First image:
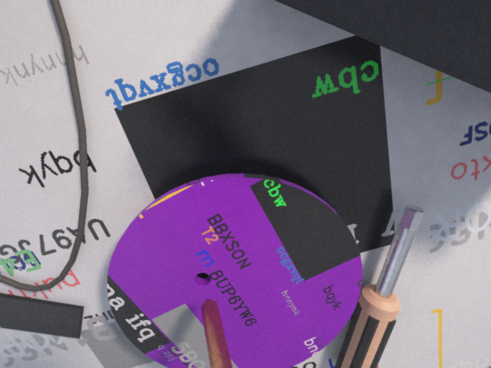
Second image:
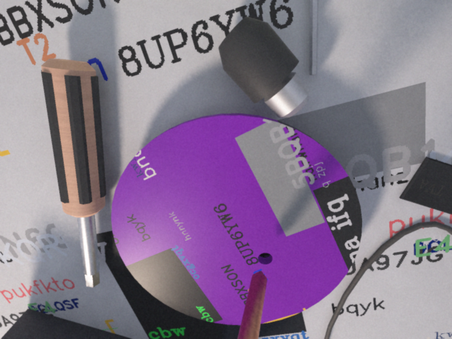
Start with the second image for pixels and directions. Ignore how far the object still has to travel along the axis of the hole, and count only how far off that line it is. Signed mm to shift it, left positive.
-3 mm
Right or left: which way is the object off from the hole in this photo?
It's off to the left.
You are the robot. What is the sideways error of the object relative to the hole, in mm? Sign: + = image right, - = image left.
-3 mm
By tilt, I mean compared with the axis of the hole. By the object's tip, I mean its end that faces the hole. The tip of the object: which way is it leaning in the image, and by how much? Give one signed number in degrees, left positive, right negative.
-11.6°
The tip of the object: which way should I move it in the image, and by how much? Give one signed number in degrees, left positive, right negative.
11.6°
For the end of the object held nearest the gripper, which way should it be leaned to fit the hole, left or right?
right
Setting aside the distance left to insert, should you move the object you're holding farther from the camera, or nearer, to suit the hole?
Farther
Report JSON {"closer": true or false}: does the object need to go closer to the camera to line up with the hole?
{"closer": false}
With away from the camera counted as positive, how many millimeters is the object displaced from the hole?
-2 mm
